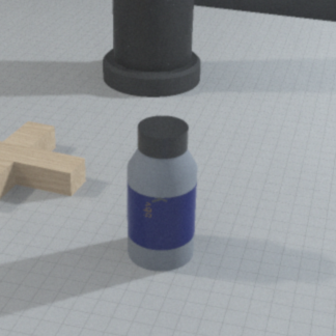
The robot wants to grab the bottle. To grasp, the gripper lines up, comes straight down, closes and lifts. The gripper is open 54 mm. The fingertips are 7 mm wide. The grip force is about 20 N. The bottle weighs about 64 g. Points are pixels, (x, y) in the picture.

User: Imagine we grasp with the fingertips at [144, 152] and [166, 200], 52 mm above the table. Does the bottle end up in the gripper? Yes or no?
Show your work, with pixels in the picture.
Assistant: Way in: clear.
The fingers overlap it by 32 mm from their tips.
Width at the pads: 39 mm
Once gripped, the pads press on it head-on.
Weight: about 64 g
Center of mass: [161, 198], 4 mm horizontally from the middle of where it's gripped
The pads can hold that.
Answer: Yes
